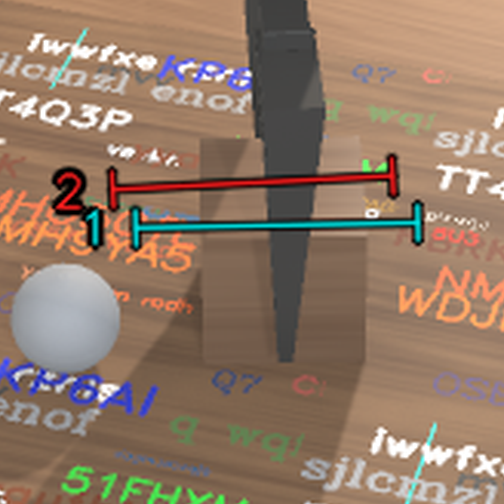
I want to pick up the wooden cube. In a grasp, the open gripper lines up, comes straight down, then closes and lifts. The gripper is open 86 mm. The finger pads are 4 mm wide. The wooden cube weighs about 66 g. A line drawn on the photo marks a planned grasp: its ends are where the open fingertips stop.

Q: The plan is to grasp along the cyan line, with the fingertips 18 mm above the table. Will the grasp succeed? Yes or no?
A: Yes
